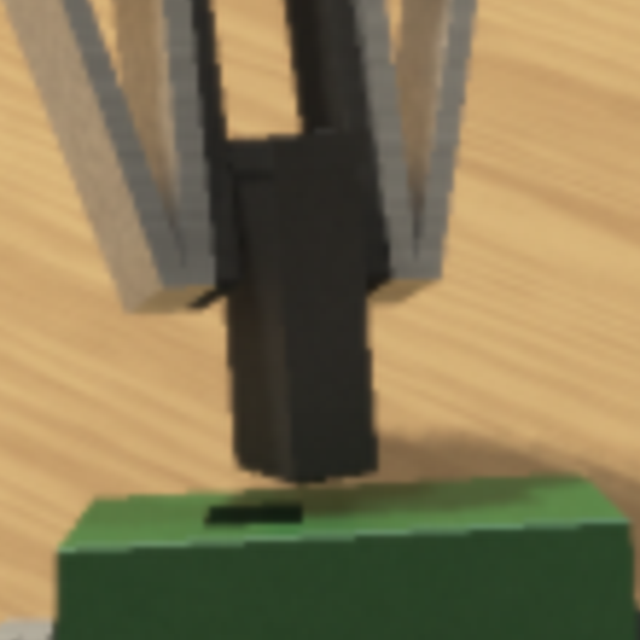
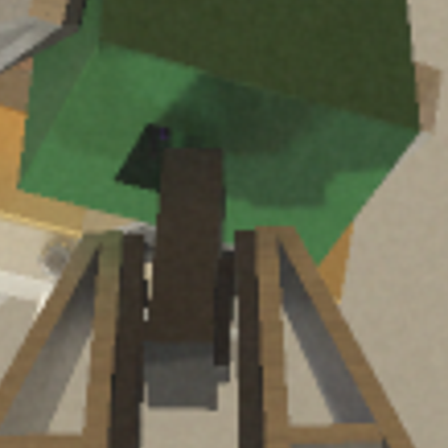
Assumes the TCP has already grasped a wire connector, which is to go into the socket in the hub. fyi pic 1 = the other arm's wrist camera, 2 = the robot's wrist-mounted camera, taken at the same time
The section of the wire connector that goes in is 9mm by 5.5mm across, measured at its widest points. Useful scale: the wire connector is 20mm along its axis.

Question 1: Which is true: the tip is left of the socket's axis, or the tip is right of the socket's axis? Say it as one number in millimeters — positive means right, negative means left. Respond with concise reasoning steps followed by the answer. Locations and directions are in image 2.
Tip at (195, 176), socket at (158, 160)
Gap along the axis ≈ 2.1 mm
Pushed straight in, it lands at (195, 157)
Its miss has a component of 37.3 px right
Scale that way ≈ 10.6 px/mm
Offset = 37.3 / 10.6 = 3.5 mm
Final answer: 3.5

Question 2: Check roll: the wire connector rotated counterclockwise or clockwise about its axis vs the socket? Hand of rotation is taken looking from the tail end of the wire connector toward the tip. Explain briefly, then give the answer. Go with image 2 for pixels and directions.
Across its tip, its midline runs from (166, 175) to (224, 176)
Matched to the socket, that would run from (168, 168) to (222, 183)
So it's rolled about 24° counterclockwise
Final answer: Counterclockwise

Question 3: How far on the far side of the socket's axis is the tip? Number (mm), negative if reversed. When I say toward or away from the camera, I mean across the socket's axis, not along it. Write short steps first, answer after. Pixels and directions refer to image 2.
Image 2: tip at (195, 176), socket at (158, 160)
Image 1: tip at (305, 472), socket at (254, 514)
Let g be the gap along the axis, d the offset away from image 2's camera, and s the offset to the right in image 2
s ≈ 3.5 mm
In image 2 it looks 1.3 mm out along the axis: 0.79 g + 0.62 d - 0.01 s = 1.3
In image 1 it looks 2.3 mm out along the axis: 0.99 g - 0.12 d + 0.04 s = 2.3
Solving: g = 2.1 mm, d = -0.5 mm
Final answer: -0.5

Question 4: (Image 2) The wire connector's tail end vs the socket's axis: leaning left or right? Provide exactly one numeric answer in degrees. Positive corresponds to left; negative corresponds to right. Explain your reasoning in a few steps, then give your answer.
Tip at (195, 176)
20 mm back along its center line: (179, 374)
If it were straight, that would be at (190, 370)
The difference has a component of 10.1 px left
At about 11.89 px/mm, that's 10.1 / 11.89 = 0.8 mm
Its tail end leans asin(0.8 / 20) = 2° that way, so its tip points right
Final answer: 2

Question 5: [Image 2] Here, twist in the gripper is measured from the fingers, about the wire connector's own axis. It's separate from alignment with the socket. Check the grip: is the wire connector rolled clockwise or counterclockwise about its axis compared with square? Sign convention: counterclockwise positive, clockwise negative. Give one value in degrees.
0
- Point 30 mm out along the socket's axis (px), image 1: (236, 10)
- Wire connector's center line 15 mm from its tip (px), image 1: (289, 222)
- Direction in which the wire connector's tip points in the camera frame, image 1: [0.07, 1.00, -0.06]
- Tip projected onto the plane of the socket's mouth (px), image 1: (307, 508)

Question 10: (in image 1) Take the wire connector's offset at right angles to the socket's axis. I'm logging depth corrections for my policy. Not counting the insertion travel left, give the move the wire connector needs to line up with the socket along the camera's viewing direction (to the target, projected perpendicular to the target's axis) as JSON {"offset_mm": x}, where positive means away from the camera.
{"offset_mm": -1.7}

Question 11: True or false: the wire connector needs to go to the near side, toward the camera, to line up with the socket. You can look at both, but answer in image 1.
True
